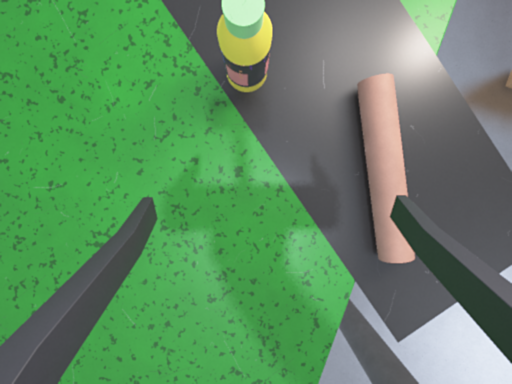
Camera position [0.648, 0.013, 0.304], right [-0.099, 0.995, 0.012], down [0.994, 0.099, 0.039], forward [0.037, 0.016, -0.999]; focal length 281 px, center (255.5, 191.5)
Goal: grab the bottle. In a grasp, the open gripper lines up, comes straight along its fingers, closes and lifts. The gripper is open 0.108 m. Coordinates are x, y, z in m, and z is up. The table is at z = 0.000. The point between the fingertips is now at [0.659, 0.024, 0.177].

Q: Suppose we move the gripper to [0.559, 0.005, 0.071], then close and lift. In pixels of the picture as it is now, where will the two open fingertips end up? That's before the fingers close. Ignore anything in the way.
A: [187, 72] and [319, 71]

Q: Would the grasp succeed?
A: No

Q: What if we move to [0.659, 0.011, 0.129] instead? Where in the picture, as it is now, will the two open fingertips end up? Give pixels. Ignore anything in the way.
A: [161, 198] and [334, 197]

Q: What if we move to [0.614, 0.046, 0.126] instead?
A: [224, 132] and [395, 131]

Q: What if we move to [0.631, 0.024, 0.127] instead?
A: [186, 156] and [358, 155]

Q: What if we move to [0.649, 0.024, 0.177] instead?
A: [157, 186] and [395, 184]

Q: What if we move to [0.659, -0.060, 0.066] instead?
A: [100, 185] and [228, 184]

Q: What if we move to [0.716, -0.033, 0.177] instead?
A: [18, 319] and [255, 316]

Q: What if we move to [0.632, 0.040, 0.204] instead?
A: [180, 143] and [485, 141]

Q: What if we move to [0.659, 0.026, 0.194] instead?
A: [144, 213] and [420, 210]
